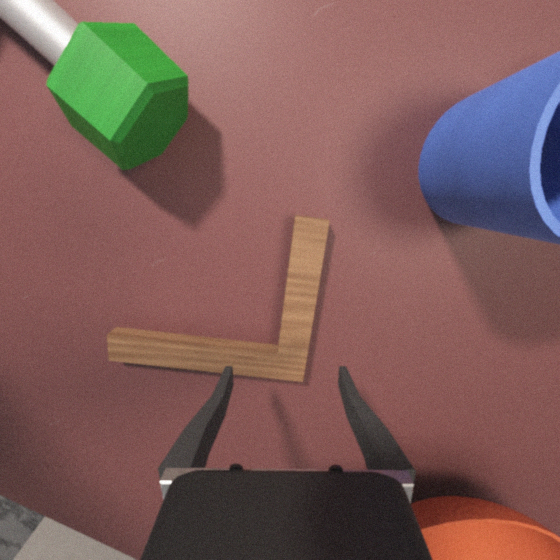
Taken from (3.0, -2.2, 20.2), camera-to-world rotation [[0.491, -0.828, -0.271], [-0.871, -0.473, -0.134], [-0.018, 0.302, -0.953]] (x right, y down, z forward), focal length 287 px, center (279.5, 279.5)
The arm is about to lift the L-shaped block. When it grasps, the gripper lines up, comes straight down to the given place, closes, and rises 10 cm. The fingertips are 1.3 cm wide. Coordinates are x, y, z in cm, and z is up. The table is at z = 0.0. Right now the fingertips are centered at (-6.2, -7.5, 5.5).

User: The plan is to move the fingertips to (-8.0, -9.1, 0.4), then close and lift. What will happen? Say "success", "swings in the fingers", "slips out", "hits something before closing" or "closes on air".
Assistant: hits something before closing
